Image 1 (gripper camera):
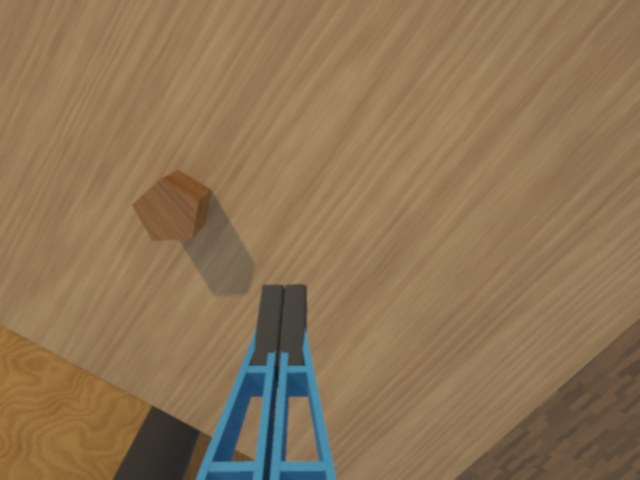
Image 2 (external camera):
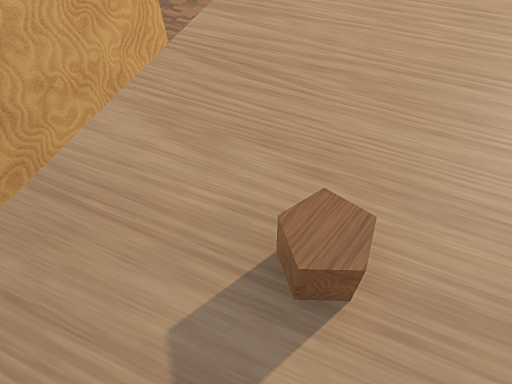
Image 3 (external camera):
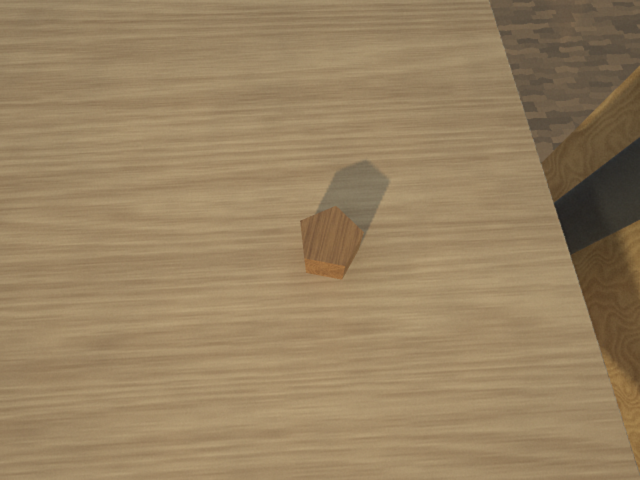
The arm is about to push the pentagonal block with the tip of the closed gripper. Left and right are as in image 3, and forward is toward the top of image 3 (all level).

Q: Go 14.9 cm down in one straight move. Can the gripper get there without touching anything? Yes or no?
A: Yes
